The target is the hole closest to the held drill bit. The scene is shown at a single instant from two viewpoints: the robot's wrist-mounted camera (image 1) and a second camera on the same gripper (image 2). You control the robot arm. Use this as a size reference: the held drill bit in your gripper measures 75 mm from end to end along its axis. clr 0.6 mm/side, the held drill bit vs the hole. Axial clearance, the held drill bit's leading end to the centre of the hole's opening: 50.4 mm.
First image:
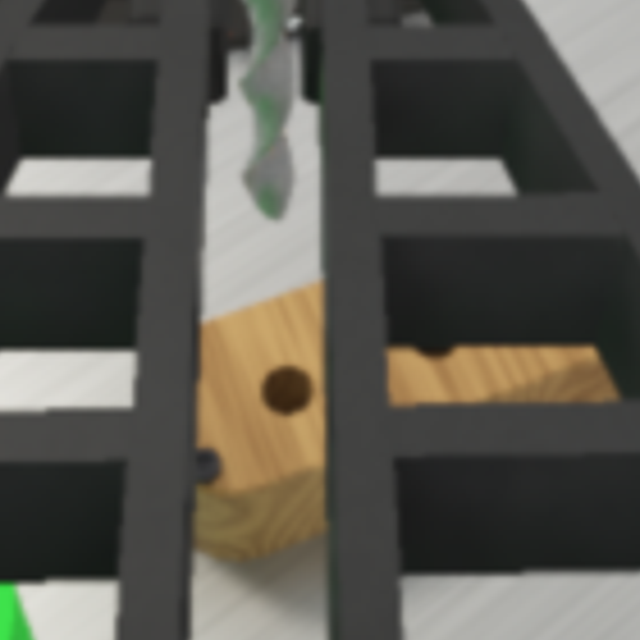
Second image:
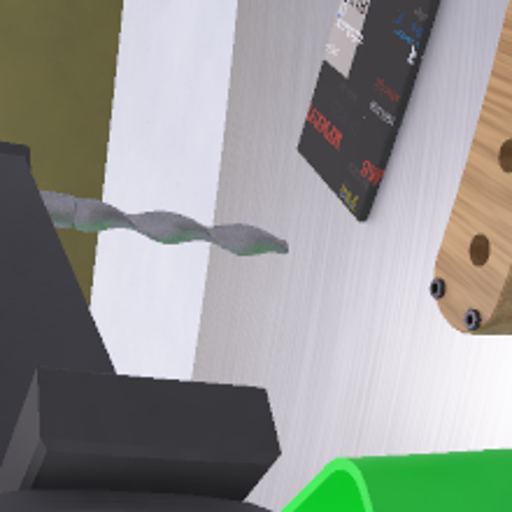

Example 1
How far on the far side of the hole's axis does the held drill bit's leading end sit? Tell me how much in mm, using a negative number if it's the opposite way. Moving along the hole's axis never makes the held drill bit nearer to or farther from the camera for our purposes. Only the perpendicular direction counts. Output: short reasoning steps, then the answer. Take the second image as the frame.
The second image: leading end at (282, 246), hole at (479, 250)
The first image: leading end at (267, 202), hole at (287, 390)
Let g be the gap along the axis, d the offset away from the second image's camera, and s the offset downward in the second image
s ≈ 2.7 mm
In the second image it looks 37.9 mm out along the axis: 0.76 g + 0.65 d - 0.01 s = 37.9
In the first image it looks -1.5 mm across the axis (right is positive): -0.65 d - 0.76 s = -1.5
Solving: g = 50.6 mm, d = -0.8 mm
Answer: -0.8

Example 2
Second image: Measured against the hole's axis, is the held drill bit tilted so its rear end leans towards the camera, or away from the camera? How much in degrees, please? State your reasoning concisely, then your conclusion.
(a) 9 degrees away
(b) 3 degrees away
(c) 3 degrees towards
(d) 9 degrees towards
If it were straight, the held drill bit would be seen about 63° from end-on
It's seen about 66° from end-on
Its rear end leans 66 - 63 = 3° away from the camera, so its leading end points towards the camera
Answer: b

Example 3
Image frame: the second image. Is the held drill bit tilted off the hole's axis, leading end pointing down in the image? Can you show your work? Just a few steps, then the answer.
Leading end at (282, 246)
30 mm back along its center line: (134, 222)
If it were straight, that would be at (135, 235)
The difference has a component of 12.7 px up in the image
At about 5.5 px/mm, that's 12.7 / 5.5 = 2.3 mm
Its rear end leans asin(2.3 / 30) = 4° that way, so its leading end points down in the image
Answer: yes
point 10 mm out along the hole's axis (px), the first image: (285, 354)
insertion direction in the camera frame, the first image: [-0.02, 0.69, 0.72]
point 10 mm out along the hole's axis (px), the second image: (445, 247)
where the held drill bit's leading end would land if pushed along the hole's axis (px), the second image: (480, 262)
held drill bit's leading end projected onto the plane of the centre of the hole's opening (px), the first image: (277, 407)
